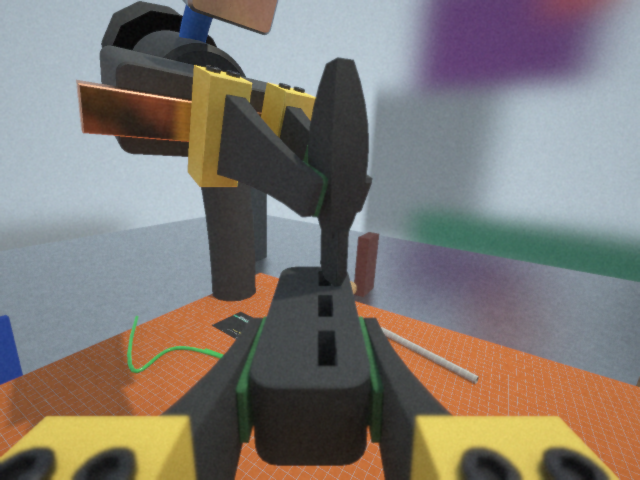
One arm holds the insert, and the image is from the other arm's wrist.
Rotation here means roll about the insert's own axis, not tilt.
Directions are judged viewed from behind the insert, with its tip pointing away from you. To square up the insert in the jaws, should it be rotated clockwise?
no

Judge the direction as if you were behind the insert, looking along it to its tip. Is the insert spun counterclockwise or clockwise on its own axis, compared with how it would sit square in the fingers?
clockwise
